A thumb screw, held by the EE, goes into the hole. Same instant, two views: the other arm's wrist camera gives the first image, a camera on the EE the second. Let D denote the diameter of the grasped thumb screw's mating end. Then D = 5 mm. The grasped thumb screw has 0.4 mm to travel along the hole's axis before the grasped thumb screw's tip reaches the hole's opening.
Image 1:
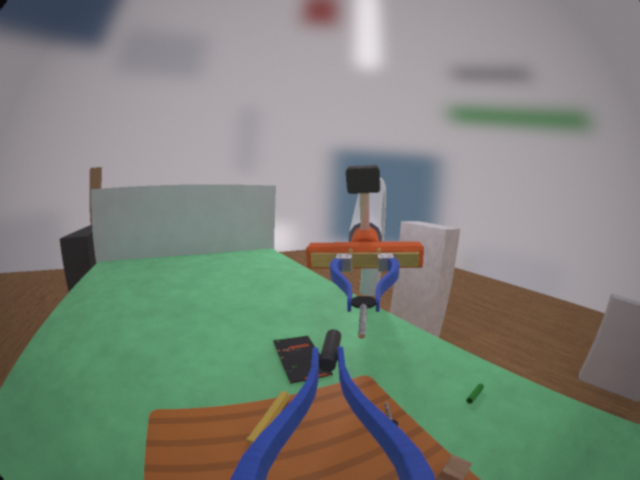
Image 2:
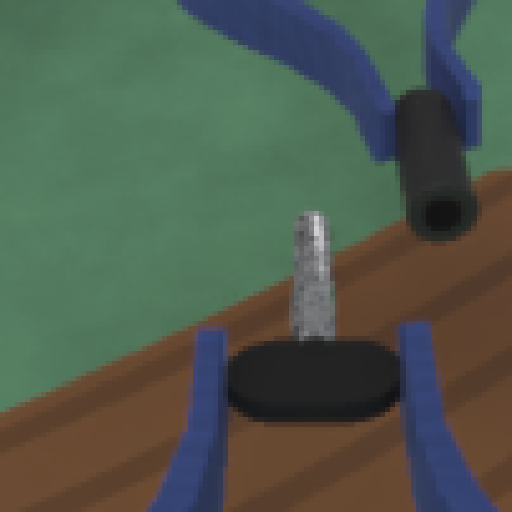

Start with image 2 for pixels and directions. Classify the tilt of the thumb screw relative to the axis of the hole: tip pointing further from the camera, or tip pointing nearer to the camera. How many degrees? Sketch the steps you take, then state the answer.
If it were straight, the thumb screw would be seen about 33° from end-on
It's seen about 26° from end-on
Its back end leans 33 - 26 = 7° nearer to the camera, so its tip points further from the camera
Answer: 7° further
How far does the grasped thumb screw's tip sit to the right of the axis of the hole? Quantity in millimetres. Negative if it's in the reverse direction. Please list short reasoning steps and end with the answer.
Tip at [312, 225], hole at [442, 214]
Gap along the axis ≈ 0.4 mm
Pushed straight in, it lands at [312, 223]
Its miss has a component of 130.8 px to the left
Scale that way ≈ 7.4 px/mm
Offset = 130.8 / 7.4 = 17.7 mm
Answer: -17.7
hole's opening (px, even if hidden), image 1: [333, 335]
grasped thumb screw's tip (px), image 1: [361, 336]
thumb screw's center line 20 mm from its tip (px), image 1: [362, 317]
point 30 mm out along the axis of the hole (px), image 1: [339, 312]
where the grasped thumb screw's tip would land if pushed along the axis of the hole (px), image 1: [361, 336]
